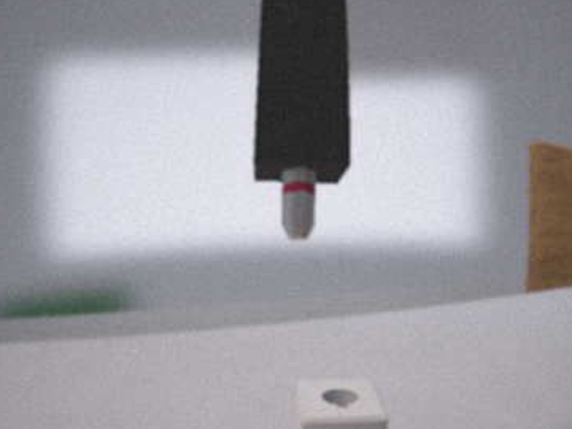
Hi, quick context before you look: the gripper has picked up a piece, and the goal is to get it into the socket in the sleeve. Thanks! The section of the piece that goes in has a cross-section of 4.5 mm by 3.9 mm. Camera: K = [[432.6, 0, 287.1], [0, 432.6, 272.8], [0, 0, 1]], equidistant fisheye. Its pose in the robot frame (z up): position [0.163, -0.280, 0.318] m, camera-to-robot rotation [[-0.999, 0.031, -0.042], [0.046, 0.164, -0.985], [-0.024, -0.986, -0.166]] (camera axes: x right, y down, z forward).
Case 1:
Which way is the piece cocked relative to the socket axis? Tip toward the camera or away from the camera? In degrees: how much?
Toward, 12°
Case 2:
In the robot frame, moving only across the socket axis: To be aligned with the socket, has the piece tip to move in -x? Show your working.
Move right ≈ 5.0 mm, along [-0.99, 0.12, -0.02]
Move away from the camera ≈ -5.0 mm, along [-0.12, -0.99, 0.00]
x: 5.0 × -0.99 + -5.0 × -0.12 = -4.4 mm
Answer: Yes
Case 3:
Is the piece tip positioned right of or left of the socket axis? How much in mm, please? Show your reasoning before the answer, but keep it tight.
Tip at [297, 238], socket at [340, 396]
Gap along the axis ≈ 16.7 mm
Pushed straight in, it lands at [297, 378]
Its miss has a component of 43.4 px left
Scale that way ≈ 8.69 px/mm
Offset = 43.4 / 8.69 = 5.0 mm
Answer: Left, 5.0 mm
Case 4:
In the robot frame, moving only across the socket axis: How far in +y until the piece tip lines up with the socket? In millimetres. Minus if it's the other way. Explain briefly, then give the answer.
Move right ≈ 5.0 mm, along [-0.99, 0.12, -0.02]
Move away from the camera ≈ -5.0 mm, along [-0.12, -0.99, 0.00]
y: 5.0 × 0.12 + -5.0 × -0.99 = 5.6 mm
Answer: 5.6
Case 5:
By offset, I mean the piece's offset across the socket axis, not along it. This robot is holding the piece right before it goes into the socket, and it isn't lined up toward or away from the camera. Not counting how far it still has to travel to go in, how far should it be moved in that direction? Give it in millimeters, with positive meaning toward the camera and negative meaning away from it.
+5.0 mm
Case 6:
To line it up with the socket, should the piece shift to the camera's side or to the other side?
the camera's side
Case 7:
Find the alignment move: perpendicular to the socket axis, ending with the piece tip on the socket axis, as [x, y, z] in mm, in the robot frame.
[-4.4, 5.6, -0.1]
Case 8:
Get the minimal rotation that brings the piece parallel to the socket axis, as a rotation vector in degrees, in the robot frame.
[-12, 2, 0]
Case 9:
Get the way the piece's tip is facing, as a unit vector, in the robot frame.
[0.05, 0.21, -0.98]
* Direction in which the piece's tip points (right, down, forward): [-0.02, 1.00, -0.04]
